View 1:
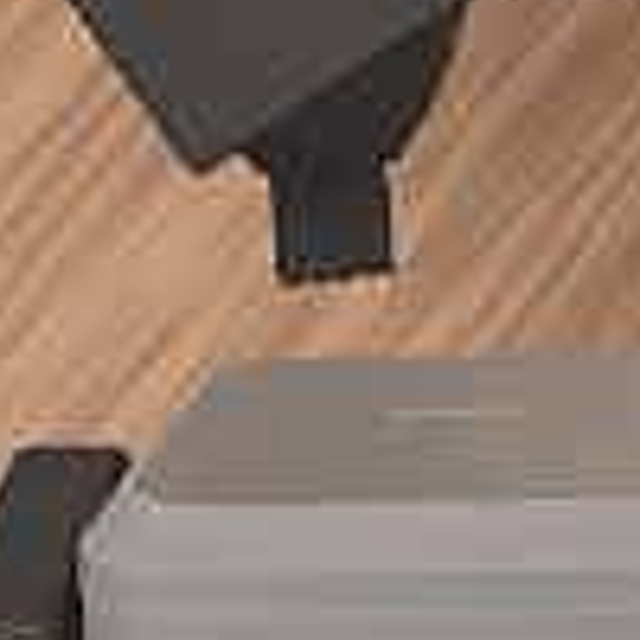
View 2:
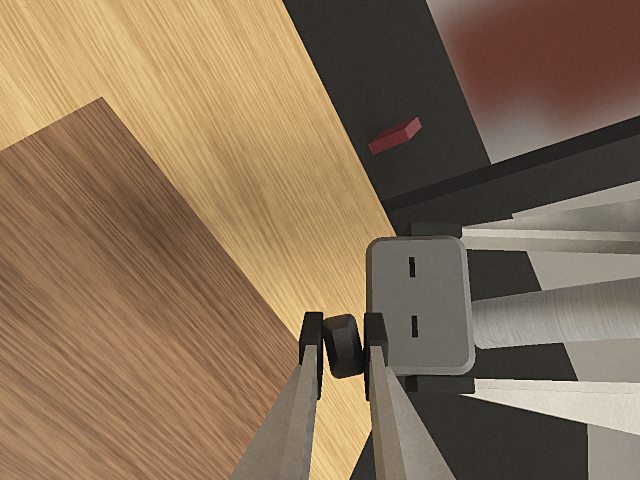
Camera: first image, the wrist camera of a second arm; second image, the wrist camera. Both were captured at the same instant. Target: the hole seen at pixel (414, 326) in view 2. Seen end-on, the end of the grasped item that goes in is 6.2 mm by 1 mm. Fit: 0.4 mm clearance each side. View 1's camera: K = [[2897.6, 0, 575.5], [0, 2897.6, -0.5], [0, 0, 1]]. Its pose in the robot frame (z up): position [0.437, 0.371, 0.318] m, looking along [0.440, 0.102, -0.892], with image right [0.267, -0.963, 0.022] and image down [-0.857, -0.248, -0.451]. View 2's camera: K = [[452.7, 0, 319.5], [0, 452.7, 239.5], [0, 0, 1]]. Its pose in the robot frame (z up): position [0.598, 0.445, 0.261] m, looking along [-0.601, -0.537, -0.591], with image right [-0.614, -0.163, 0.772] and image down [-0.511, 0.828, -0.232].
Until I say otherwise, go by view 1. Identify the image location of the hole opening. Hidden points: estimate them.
(455, 412)
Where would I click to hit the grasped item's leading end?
(337, 279)
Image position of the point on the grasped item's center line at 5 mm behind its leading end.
(329, 187)
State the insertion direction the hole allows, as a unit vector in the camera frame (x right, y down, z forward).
[0.02, 1.00, 0.08]
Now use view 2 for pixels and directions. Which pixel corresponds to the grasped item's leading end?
(343, 349)
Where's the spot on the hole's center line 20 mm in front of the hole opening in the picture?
(418, 316)
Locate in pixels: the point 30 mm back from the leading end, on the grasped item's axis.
(343, 343)
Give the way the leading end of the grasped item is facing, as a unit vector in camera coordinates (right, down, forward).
[0.05, 0.28, 0.96]
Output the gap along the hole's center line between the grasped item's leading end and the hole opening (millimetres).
2 mm
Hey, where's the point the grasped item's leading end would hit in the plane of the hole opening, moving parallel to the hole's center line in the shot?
(344, 349)
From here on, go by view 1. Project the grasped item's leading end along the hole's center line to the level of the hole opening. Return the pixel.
(338, 321)
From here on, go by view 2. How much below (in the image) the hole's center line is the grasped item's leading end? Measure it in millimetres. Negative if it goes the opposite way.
7
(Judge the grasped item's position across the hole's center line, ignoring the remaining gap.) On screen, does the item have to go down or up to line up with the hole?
Up
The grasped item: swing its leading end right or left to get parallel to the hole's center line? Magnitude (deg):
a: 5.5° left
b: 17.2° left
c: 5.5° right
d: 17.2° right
c
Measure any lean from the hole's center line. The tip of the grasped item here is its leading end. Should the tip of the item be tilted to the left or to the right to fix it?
The tip should be tilted to the right.
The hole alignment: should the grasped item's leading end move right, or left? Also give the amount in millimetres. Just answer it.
Right, 23 mm
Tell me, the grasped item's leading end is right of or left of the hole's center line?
Left
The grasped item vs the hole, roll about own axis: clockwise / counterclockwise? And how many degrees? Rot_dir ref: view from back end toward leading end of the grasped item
Counterclockwise, 12.8°
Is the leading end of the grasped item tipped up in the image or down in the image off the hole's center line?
Up
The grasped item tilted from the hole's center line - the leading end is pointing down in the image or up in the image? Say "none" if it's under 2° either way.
Up
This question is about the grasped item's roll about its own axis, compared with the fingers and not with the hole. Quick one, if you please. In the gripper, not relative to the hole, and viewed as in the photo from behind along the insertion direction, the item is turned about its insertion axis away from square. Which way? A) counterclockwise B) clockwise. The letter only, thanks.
A
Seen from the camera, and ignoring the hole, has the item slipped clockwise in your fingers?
No
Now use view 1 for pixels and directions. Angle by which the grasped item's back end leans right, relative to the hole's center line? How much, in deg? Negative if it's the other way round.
-3.2
